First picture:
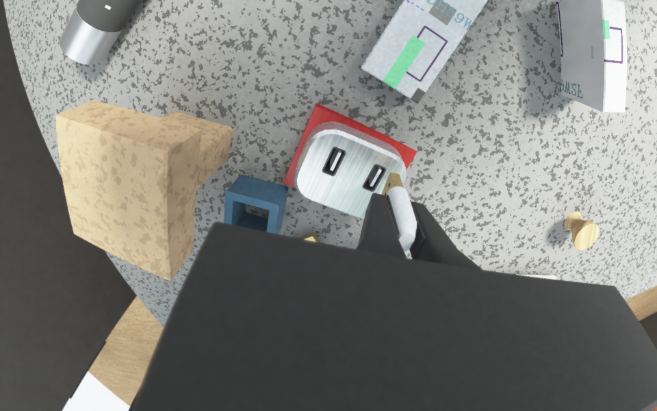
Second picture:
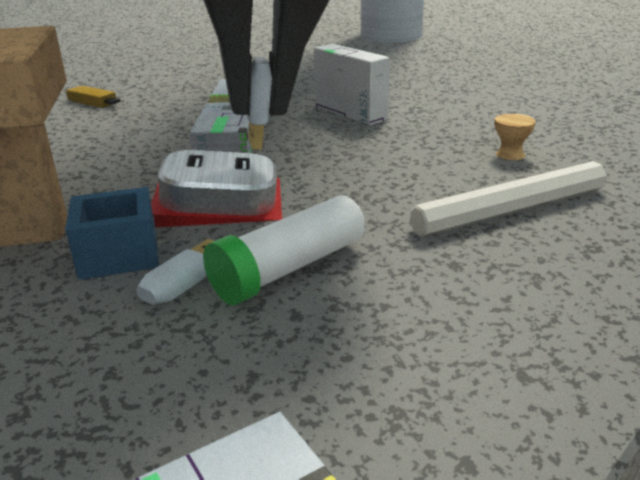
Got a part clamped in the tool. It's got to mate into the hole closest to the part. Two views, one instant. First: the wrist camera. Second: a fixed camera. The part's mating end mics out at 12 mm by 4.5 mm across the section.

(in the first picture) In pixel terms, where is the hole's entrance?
(374, 178)
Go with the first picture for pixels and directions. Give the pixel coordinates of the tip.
(390, 183)
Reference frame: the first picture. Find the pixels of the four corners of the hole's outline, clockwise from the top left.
(375, 165), (385, 169), (372, 190), (363, 187)
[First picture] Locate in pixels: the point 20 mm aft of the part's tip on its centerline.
(397, 211)
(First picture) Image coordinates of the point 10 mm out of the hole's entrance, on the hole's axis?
(376, 188)
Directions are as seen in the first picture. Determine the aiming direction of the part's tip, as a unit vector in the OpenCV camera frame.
[0.00, -0.61, 0.80]
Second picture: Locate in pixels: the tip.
(254, 143)
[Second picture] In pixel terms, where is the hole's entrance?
(242, 163)
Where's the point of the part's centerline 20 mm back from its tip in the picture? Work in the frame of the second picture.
(258, 101)
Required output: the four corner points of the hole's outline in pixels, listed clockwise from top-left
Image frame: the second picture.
(237, 157), (248, 158), (248, 169), (236, 168)
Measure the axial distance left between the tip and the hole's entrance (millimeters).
8.1 mm
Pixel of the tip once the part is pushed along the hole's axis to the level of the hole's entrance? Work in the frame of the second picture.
(254, 160)
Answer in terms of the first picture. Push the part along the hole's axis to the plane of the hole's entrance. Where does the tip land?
(387, 175)
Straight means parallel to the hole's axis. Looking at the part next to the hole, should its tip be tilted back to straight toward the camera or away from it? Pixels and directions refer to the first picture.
Its tip should be tilted back away from the camera.
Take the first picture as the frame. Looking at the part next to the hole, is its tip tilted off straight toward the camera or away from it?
Its tip is tilted off toward the camera.
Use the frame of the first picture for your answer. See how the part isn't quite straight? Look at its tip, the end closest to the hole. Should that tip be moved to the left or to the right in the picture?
Left
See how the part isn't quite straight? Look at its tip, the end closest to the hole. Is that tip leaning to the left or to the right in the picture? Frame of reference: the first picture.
Right
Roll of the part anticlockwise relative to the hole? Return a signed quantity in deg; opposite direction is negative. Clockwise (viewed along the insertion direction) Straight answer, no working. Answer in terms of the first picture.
10
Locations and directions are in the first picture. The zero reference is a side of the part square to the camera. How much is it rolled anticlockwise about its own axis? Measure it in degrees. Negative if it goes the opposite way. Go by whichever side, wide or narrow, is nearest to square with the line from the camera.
-32
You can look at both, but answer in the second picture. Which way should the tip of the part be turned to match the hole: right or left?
Right
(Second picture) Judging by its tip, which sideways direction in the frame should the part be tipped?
Right
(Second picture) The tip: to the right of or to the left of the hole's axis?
Right
